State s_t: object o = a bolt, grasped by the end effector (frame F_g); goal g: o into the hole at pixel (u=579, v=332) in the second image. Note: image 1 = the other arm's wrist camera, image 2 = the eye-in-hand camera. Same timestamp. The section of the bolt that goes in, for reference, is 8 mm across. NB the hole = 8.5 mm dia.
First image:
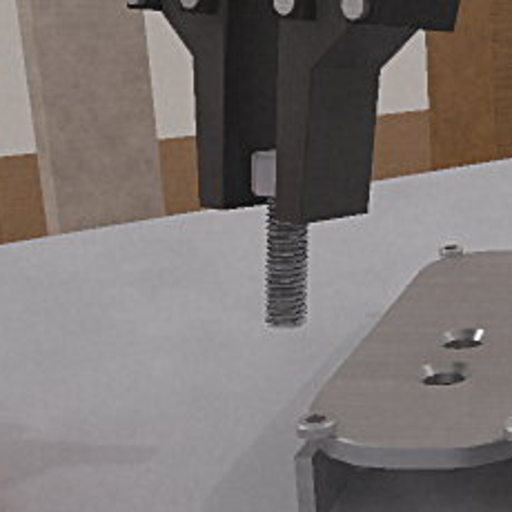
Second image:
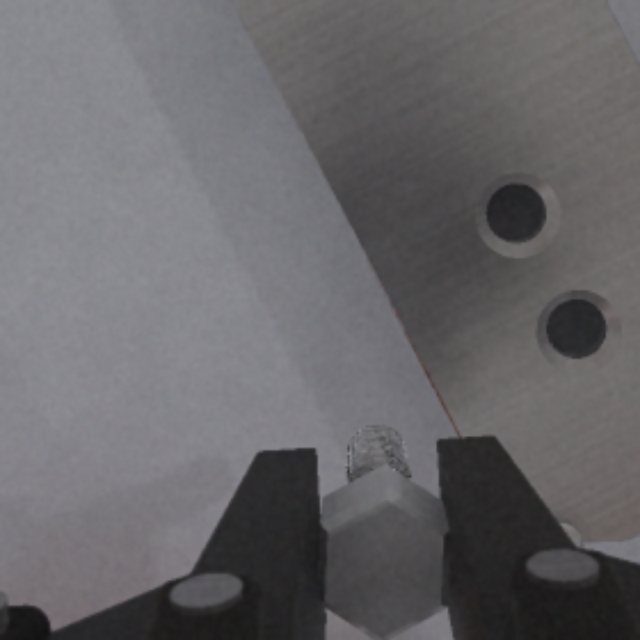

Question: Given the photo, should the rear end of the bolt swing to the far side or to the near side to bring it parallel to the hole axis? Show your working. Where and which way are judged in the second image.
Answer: Leading end at [377, 453]
30 mm back along its center line: [383, 551]
If it were straight, that would be at [376, 582]
The difference has a component of 26.8 px to the near side
At about 10.13 px/mm, that's 26.8 / 10.13 = 2.6 mm
Its rear end leans asin(2.6 / 30) = 5° that way, so its leading end points to the far side
Answer: far side
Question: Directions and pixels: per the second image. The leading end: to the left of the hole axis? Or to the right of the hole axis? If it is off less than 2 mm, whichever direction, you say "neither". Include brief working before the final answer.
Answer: Leading end at [377, 453], hole at [579, 332]
Gap along the axis ≈ 9.5 mm
Pushed straight in, it lands at [377, 424]
Its miss has a component of 220.5 px left
Scale that way ≈ 7.12 px/mm
Offset = 220.5 / 7.12 = 31.0 mm
Answer: left
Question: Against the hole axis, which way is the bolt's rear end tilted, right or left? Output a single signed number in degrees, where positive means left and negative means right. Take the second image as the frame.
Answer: -3
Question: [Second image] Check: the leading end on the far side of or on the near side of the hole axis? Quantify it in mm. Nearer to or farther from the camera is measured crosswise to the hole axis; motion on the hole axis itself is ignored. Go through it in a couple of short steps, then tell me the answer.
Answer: The second image: leading end at [377, 453], hole at [579, 332]
The first image: leading end at [285, 323], hole at [443, 373]
Let g be the gap along the axis, d the offset away from the second image's camera, and s the offset to the right in the second image
s ≈ -31.0 mm
In the second image it looks -2.9 mm out along the axis: 0.34 g + 0.89 d + 0.31 s = -2.9
In the first image it looks 12.2 mm out along the axis: 0.92 g - 0.36 d - 0.16 s = 12.2
Solving: g = 9.4 mm, d = 3.9 mm
Answer: 3.9 mm to the far side
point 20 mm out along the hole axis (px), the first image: [439, 276]
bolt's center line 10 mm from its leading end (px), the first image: [286, 273]
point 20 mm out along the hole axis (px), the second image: [616, 381]
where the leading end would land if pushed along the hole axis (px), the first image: [289, 368]
